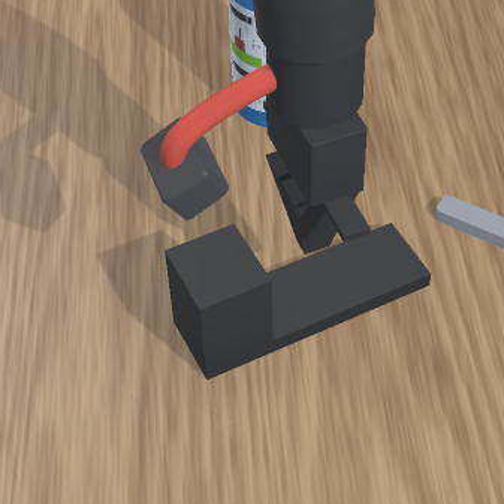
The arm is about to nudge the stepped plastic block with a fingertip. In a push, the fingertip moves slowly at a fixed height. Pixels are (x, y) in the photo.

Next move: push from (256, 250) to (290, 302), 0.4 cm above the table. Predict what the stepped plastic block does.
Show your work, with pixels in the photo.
In the photo, it goes mostly down.
The center of mass is at (255, 297). Projected to the push's height, it's at (256, 318).
The push's line passes right of the center of mass.
Pushing down, right of the center of mass, turns it clockwise.
Answer: It slides, and turns clockwise by about 25° (seen from above).
